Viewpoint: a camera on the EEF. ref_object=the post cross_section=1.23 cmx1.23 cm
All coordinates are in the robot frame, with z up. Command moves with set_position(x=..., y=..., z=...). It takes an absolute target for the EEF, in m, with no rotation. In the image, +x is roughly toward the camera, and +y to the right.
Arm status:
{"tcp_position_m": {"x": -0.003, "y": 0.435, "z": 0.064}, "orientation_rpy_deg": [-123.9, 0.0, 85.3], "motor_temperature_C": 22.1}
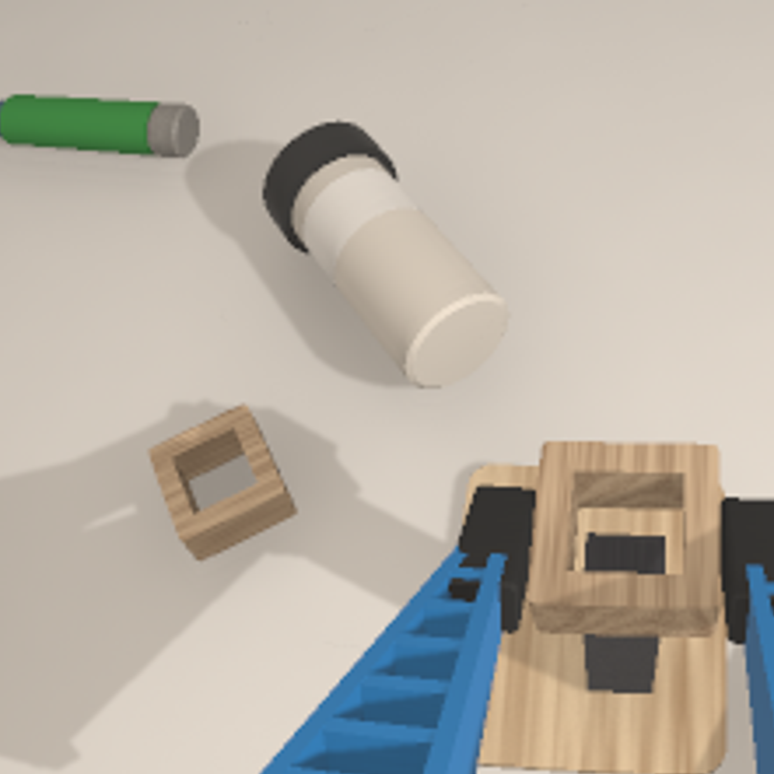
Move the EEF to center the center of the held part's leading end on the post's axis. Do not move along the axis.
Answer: set_position(x=-0.004, y=0.434, z=0.064)
